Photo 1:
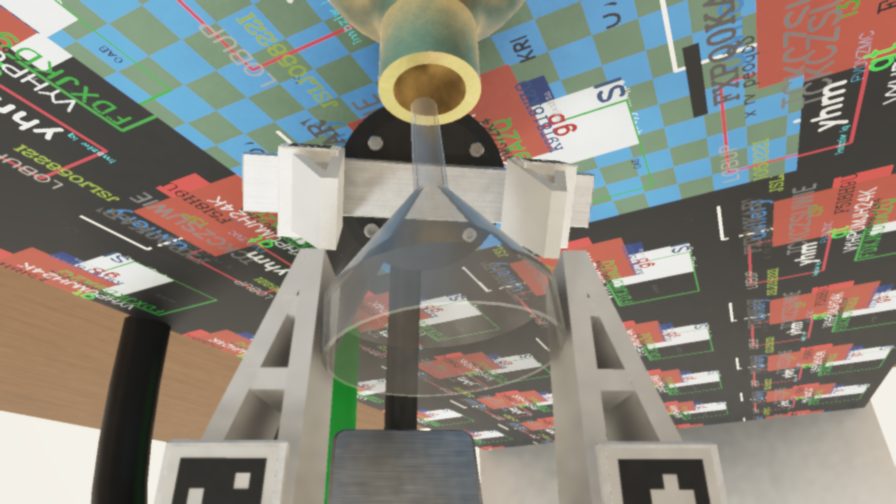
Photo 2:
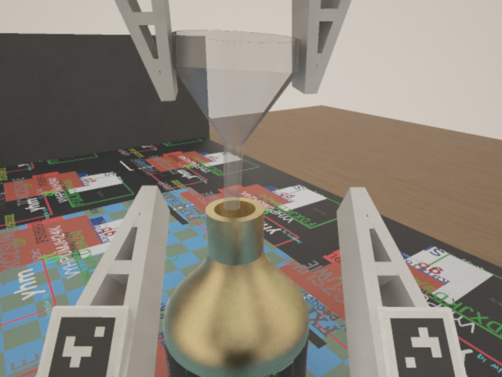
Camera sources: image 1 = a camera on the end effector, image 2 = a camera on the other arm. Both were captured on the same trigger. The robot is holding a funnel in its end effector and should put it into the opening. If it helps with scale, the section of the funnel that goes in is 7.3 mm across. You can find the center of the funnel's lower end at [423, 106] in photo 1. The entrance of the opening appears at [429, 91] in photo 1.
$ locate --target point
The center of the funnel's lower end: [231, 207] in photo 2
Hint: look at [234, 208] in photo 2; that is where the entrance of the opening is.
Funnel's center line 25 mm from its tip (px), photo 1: [431, 196]
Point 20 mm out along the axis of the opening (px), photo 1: [431, 164]
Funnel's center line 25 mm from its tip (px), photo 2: [233, 141]
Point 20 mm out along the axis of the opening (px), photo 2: [233, 158]
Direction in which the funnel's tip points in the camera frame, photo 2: [-0.05, 0.95, 0.31]
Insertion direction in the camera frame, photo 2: [-0.01, 0.93, 0.37]
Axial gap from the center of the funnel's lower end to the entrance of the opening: 1.9 mm
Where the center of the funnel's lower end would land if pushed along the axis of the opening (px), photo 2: [231, 212]
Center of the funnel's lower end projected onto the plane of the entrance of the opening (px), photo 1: [423, 100]
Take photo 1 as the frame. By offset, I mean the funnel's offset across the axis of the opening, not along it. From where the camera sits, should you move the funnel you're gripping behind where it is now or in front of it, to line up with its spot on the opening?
In front
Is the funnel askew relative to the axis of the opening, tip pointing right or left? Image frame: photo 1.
Left
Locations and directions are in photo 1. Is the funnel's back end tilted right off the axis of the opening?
Yes
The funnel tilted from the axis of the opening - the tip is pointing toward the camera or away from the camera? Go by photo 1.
Away
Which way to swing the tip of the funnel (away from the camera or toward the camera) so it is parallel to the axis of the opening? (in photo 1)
Toward
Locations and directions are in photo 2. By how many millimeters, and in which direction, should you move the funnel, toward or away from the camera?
2.9 mm away from the camera
